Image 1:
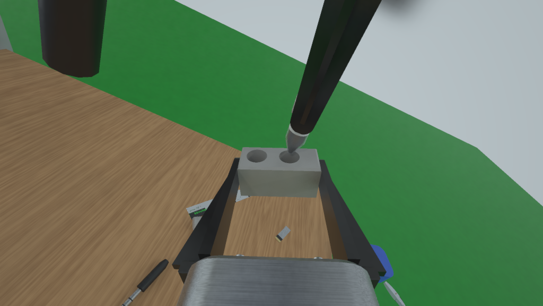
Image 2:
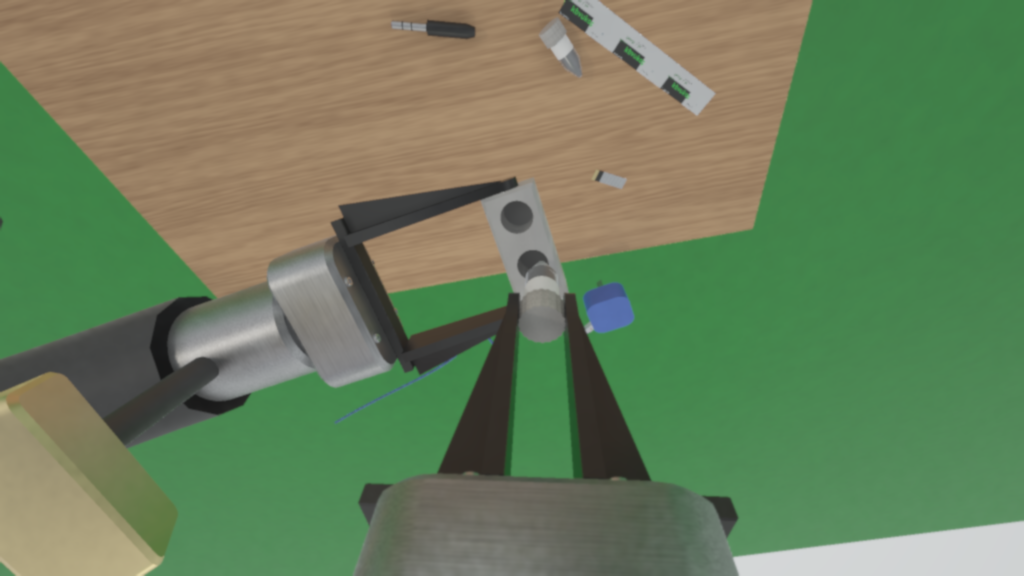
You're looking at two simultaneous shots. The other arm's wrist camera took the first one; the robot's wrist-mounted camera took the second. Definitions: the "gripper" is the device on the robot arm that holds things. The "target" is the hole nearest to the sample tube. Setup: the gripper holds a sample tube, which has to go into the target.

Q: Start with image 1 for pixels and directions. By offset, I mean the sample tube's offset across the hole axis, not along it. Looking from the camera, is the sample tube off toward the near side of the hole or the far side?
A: Far side

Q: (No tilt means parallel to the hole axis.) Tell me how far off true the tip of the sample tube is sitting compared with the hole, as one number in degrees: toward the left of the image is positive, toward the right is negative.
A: 14°

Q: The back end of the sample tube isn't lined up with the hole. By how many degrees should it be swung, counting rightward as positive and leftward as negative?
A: -14°

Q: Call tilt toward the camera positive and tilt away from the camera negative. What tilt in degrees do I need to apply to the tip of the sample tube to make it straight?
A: +4°
